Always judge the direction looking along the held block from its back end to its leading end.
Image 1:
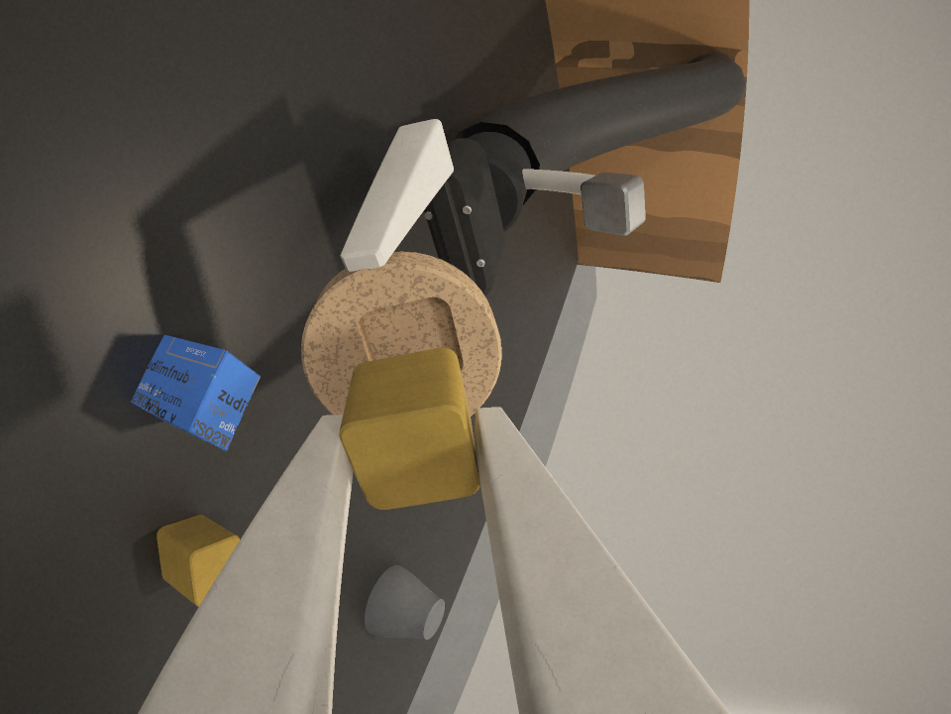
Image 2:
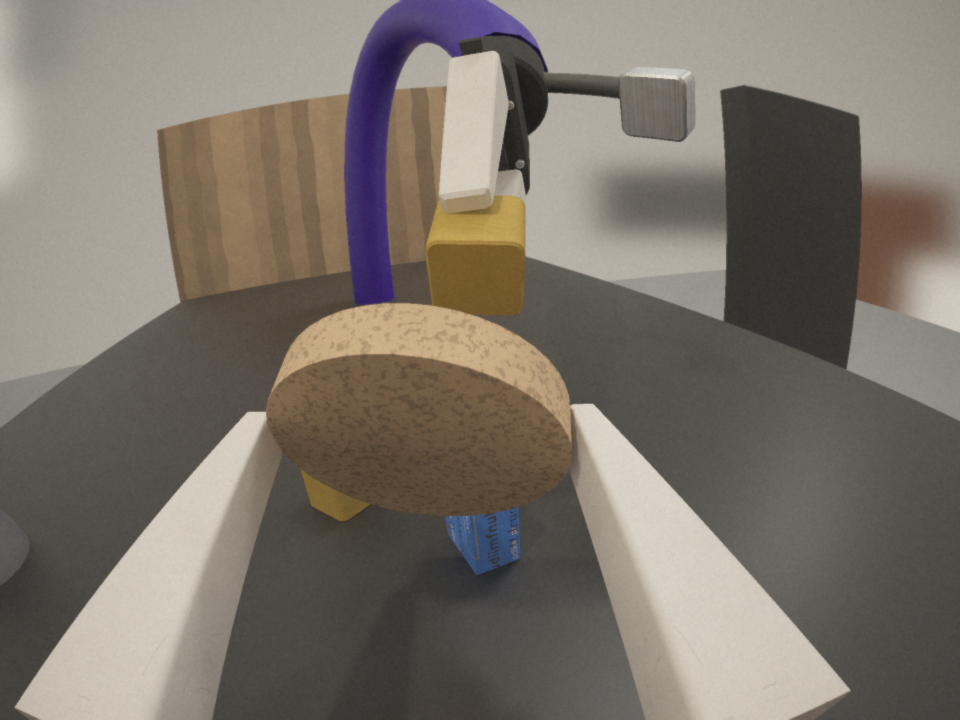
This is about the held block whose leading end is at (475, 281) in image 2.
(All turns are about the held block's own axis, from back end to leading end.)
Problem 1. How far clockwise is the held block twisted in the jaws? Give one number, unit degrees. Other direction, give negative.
-9.8
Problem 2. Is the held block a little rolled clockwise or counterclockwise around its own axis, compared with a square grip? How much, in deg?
9.8° counterclockwise
